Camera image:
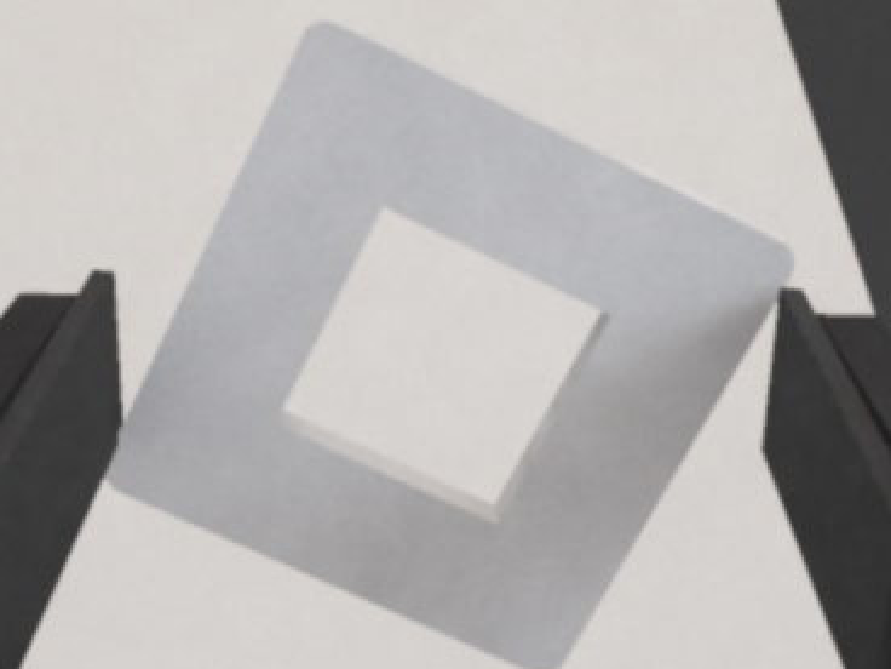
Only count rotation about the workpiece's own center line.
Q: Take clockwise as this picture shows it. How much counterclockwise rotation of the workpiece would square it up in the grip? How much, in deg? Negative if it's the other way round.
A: +24.9
